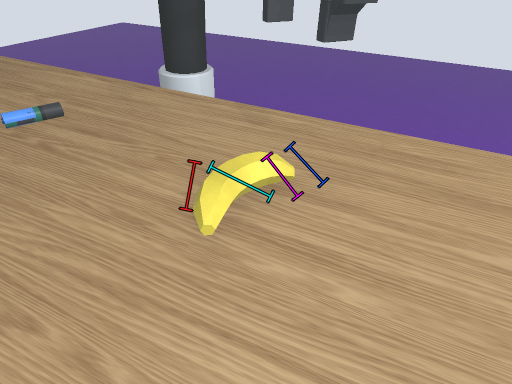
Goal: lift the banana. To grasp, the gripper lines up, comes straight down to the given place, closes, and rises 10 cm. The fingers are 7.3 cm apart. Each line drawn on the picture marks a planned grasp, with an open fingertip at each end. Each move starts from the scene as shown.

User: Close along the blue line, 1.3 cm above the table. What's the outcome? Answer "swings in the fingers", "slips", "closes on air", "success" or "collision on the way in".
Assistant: closes on air

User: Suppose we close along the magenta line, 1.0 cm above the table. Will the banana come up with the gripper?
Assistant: Yes

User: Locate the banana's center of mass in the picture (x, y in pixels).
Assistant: (239, 181)

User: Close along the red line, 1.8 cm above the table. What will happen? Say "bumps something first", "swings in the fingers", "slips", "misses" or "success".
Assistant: slips
